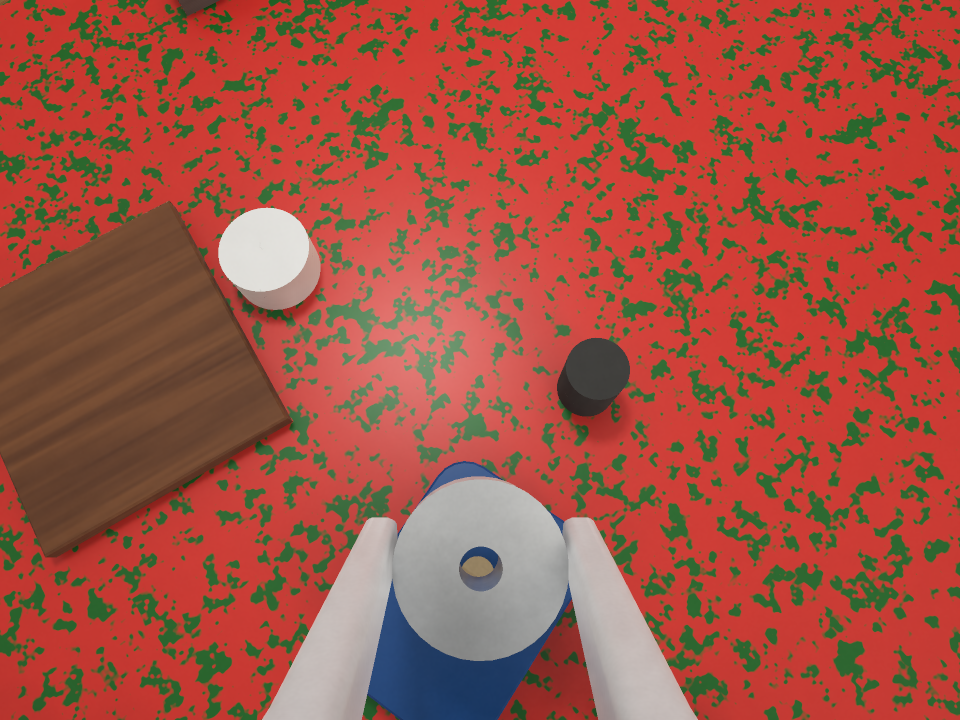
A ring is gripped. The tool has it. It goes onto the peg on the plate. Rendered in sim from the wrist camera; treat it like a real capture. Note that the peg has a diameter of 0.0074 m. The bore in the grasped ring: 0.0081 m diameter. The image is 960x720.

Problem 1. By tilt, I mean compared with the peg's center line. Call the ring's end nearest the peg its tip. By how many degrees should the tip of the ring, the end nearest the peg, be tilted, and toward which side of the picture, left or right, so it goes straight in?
2° to the right
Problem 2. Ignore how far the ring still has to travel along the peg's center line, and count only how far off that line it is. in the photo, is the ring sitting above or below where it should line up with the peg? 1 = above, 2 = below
1
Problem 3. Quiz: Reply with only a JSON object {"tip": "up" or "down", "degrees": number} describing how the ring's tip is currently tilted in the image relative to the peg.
{"tip": "up", "degrees": 8}
